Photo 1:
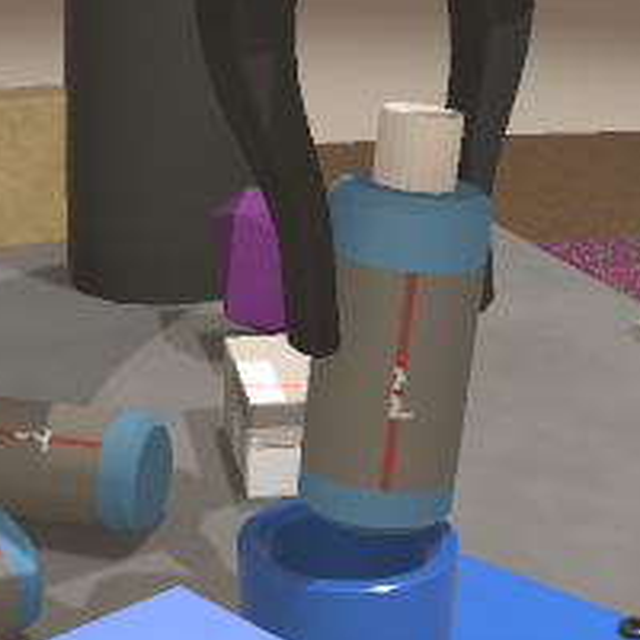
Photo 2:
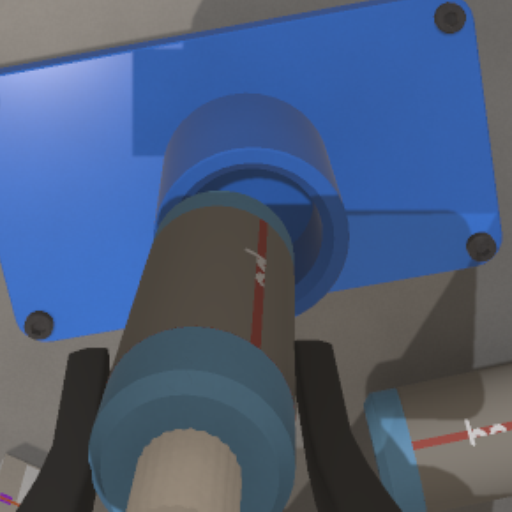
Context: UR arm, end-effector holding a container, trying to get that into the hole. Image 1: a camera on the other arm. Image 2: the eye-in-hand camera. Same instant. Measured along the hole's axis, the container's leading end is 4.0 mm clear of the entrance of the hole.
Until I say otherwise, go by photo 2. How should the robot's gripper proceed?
Tilt the container's tail end 5° to the right, pivoting on its leading end. Move the container 5.4 mm to the right. Then guide it straight in.
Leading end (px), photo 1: (373, 507)
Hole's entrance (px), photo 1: (348, 537)
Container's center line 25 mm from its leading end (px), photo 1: (390, 368)
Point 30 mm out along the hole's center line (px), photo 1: (353, 370)
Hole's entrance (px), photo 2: (251, 240)
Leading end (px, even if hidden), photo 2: (223, 251)
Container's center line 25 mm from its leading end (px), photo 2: (211, 329)
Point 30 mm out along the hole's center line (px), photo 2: (259, 335)
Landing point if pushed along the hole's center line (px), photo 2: (223, 241)
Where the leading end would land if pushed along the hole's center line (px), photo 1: (372, 529)
